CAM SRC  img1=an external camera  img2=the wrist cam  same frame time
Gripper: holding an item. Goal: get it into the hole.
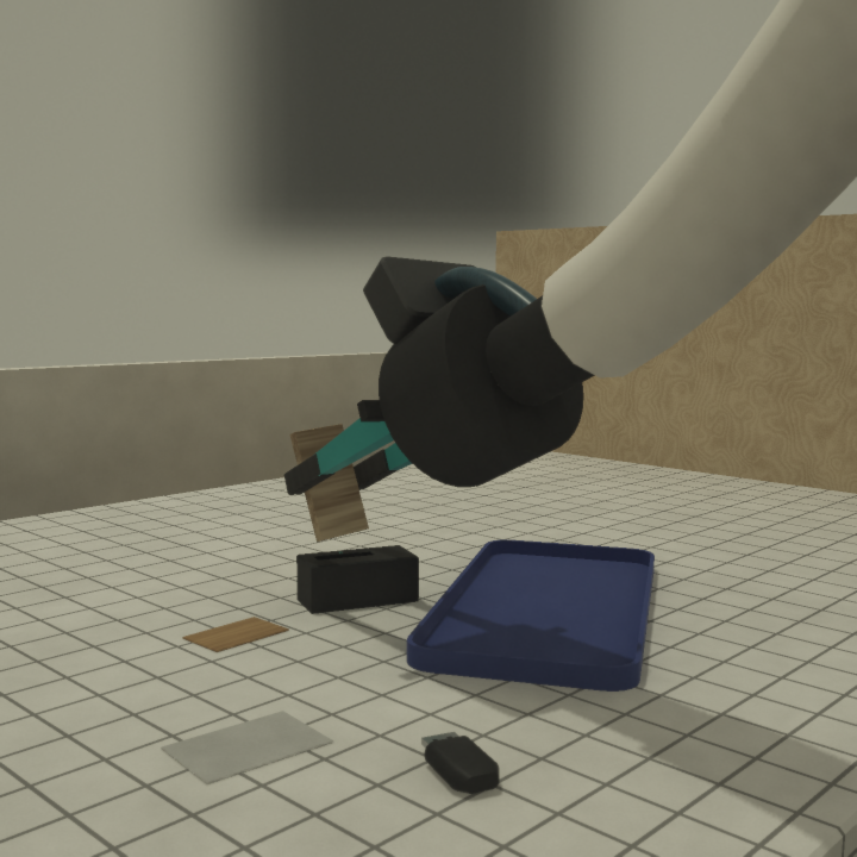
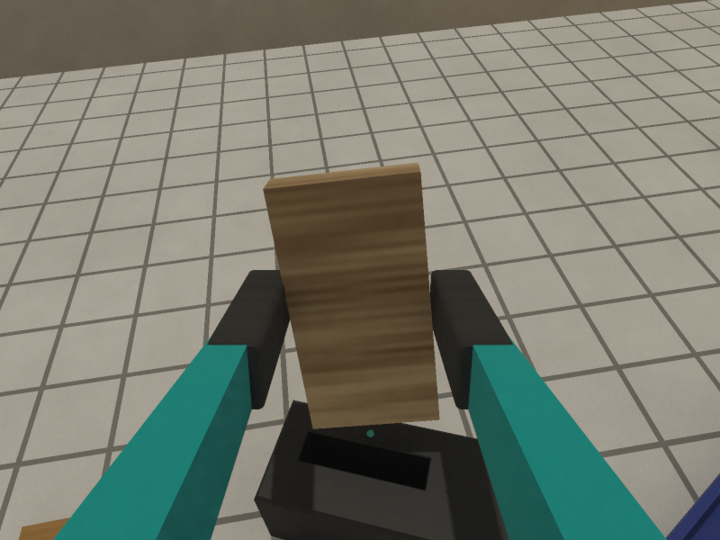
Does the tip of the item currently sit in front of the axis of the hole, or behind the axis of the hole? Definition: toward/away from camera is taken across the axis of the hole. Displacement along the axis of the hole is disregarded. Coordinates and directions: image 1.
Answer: Behind
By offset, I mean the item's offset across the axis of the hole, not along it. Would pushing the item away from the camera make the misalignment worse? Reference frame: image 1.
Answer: Yes
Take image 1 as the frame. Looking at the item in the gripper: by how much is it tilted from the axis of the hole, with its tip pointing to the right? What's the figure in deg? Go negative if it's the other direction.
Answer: 14
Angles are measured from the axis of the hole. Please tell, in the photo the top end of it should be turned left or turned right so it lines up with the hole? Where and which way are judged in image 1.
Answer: right
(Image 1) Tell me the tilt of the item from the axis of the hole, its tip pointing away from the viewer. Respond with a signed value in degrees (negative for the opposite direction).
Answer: -14
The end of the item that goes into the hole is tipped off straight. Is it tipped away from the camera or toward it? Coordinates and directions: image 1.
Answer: toward
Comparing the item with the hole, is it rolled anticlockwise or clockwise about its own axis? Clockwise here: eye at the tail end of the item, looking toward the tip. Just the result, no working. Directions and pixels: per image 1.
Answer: Anticlockwise
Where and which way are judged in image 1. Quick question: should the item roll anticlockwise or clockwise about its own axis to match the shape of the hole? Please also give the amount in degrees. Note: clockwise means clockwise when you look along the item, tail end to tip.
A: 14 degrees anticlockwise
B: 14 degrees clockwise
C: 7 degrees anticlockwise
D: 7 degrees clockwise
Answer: B
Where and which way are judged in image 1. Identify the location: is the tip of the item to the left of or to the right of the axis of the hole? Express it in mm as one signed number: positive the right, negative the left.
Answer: -0.7
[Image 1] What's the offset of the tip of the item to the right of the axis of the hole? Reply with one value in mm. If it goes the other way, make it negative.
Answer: -0.7
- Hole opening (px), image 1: (344, 555)
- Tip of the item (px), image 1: (343, 535)
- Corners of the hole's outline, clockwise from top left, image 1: (313, 556), (369, 551), (374, 554), (318, 560)
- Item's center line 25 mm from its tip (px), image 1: (332, 494)
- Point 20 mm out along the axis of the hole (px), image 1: (344, 521)
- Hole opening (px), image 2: (363, 458)
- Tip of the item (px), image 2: (375, 415)
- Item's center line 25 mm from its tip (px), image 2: (364, 335)
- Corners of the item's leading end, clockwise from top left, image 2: (315, 411), (437, 402), (439, 420), (313, 429)
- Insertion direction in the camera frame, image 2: [0.05, 0.71, 0.71]
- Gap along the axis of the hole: 10.1 mm
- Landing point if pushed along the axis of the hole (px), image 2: (376, 434)
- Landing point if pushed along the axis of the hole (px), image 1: (343, 552)
